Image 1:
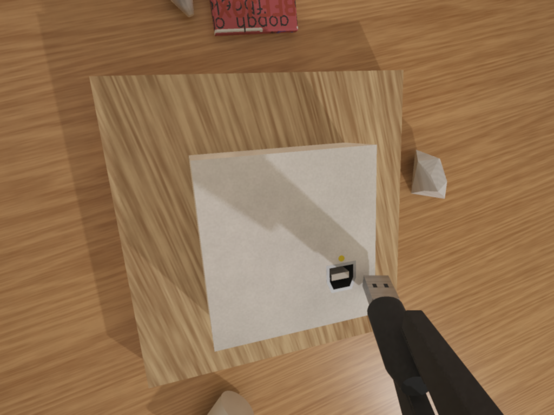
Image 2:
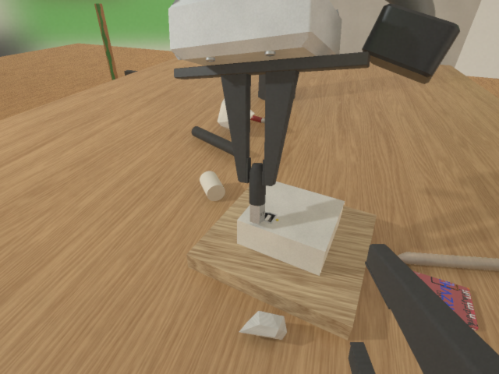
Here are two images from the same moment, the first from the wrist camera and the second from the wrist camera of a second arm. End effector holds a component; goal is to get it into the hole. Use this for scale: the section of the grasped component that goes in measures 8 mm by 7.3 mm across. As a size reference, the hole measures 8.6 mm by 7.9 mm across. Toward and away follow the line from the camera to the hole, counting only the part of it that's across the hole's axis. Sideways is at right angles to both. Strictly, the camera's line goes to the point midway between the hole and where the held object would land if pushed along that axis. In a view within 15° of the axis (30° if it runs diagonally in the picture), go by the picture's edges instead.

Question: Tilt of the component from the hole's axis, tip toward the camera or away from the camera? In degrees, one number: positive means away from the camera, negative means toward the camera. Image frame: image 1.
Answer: +5
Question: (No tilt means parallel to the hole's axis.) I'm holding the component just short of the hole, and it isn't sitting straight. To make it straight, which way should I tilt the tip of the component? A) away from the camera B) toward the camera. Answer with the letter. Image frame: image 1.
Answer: B
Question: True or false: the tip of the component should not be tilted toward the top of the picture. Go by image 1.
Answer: True
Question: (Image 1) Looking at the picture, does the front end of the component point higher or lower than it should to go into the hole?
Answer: higher
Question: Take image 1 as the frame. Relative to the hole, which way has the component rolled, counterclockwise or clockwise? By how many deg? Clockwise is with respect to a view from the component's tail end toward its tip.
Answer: clockwise, 1°
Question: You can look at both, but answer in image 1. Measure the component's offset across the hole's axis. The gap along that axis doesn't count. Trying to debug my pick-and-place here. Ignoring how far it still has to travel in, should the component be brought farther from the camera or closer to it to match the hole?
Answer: Closer
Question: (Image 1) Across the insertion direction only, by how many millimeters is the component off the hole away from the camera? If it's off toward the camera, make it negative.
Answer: +9.7 mm
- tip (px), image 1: (374, 283)
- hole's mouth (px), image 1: (341, 277)
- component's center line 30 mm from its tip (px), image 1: (405, 359)
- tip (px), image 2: (256, 221)
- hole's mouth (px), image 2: (267, 216)
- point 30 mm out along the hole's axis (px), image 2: (271, 179)
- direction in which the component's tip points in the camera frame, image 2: [-0.01, 0.97, 0.23]
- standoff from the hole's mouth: 2.9 mm
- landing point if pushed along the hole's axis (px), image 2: (256, 224)
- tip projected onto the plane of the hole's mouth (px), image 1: (369, 280)
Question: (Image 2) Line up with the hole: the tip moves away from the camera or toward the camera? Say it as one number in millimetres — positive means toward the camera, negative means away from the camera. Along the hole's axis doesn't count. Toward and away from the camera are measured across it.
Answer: -8.6
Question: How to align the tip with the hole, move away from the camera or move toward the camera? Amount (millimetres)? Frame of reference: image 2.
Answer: away, 8.6 mm
